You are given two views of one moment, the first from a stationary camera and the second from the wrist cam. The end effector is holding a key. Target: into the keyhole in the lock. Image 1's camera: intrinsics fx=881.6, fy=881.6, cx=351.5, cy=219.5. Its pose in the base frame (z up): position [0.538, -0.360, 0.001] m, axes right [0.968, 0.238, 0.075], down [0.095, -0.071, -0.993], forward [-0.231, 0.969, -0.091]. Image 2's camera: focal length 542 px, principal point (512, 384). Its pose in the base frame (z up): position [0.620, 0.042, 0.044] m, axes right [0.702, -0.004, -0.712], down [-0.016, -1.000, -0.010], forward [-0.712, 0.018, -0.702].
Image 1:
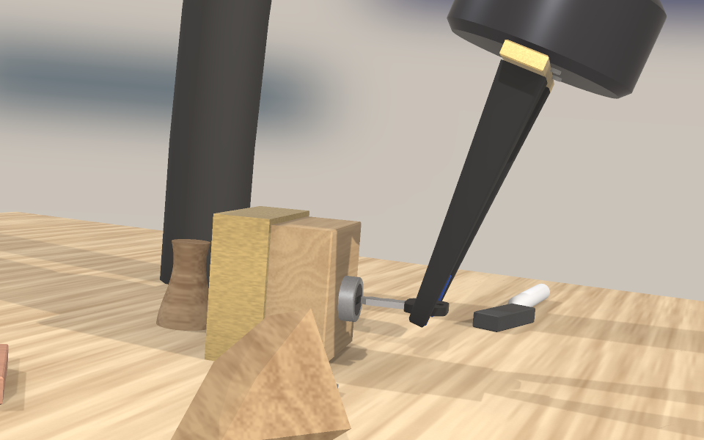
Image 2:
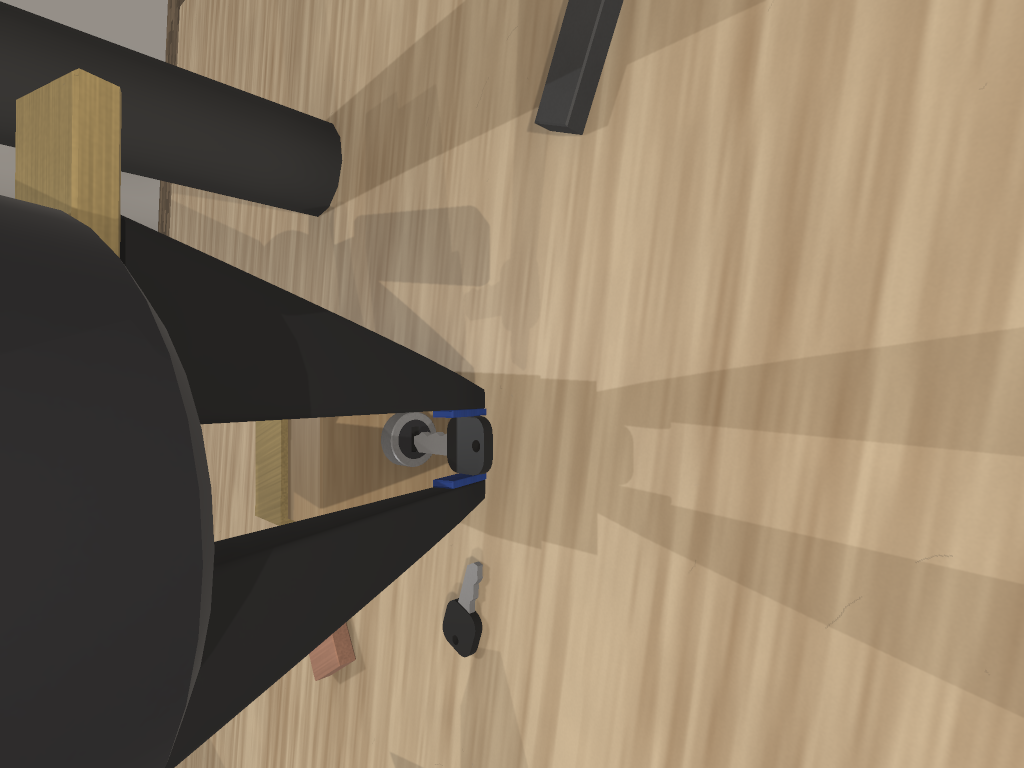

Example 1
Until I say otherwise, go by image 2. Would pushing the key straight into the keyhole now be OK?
Yes. It's lined up and straight, so push it straight in.
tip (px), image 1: (361, 299)
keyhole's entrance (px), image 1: (358, 299)
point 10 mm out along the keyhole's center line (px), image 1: (379, 302)
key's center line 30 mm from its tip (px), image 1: (427, 307)
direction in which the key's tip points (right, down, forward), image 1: [-0.97, -0.09, 0.23]
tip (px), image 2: (417, 439)
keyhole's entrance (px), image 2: (415, 439)
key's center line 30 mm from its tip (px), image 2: (469, 444)
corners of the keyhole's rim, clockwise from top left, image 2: (411, 426), (419, 426), (419, 451), (411, 452)
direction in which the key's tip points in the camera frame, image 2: [-0.70, 0.02, 0.71]
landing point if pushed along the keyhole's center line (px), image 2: (414, 439)
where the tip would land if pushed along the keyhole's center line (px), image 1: (358, 299)
